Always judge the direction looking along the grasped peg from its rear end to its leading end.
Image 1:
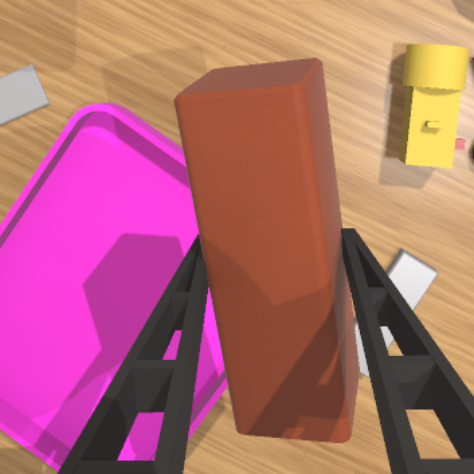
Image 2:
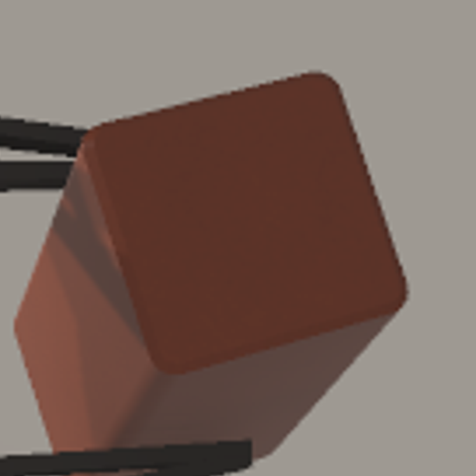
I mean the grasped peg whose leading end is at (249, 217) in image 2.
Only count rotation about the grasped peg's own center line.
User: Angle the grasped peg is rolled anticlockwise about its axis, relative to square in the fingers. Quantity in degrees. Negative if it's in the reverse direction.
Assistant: -13
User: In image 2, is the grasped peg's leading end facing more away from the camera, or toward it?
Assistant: toward
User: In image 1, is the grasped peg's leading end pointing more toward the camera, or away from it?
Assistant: away
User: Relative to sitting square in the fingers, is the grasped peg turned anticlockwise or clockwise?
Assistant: clockwise
